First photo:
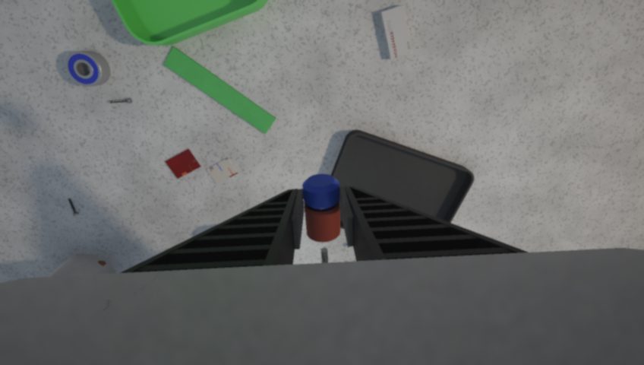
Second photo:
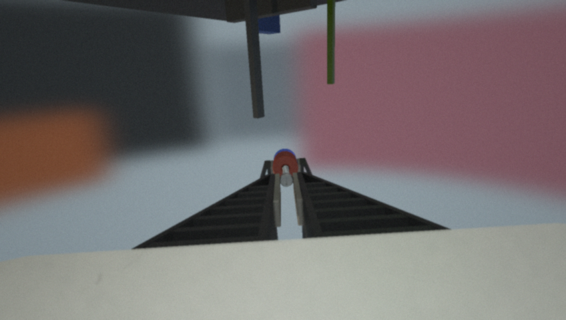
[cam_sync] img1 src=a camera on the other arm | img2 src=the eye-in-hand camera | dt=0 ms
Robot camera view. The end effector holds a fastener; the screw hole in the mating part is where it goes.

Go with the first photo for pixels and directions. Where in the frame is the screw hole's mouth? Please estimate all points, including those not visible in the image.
(323,232)
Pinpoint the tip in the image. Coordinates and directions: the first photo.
(324,249)
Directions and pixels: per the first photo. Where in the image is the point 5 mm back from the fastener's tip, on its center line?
(324,258)
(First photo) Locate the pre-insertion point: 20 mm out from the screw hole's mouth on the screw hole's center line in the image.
(325,269)
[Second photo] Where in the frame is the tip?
(285,168)
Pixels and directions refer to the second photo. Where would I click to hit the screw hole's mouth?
(285,168)
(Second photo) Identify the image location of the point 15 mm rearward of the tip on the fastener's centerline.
(286,176)
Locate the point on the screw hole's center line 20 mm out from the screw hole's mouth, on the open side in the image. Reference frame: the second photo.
(286,178)
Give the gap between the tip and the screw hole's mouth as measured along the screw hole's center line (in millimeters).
11.5
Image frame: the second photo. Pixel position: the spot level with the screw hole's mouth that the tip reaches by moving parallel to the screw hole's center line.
(285,162)
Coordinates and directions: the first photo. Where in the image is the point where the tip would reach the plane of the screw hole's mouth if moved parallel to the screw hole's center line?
(322,227)
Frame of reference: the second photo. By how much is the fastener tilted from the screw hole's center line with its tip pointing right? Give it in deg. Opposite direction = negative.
0
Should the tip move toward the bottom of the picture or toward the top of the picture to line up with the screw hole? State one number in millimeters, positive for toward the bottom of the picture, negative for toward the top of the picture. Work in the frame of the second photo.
3.1
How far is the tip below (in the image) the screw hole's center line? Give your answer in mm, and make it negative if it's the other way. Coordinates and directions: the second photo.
-3.1
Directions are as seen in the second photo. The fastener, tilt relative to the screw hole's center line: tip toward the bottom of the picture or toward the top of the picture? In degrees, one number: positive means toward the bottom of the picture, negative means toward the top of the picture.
0
